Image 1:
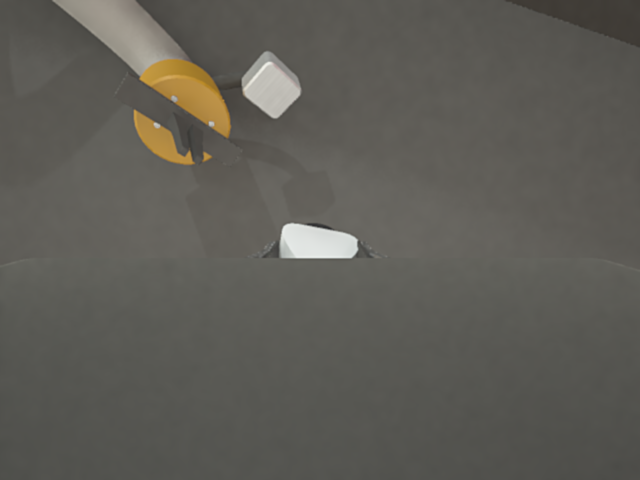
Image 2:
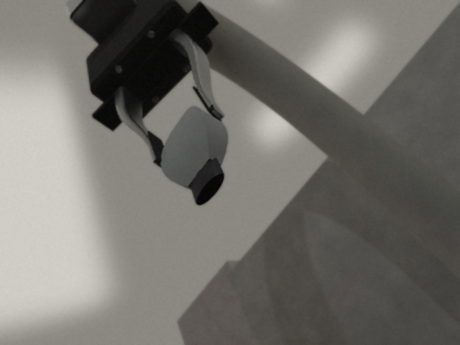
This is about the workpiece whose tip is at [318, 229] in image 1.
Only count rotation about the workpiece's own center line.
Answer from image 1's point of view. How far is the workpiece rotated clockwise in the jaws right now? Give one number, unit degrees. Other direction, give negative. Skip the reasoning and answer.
+11
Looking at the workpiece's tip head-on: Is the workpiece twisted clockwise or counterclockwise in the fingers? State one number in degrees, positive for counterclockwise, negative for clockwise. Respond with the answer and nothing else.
+11
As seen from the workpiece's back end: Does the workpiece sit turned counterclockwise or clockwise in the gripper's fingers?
Clockwise
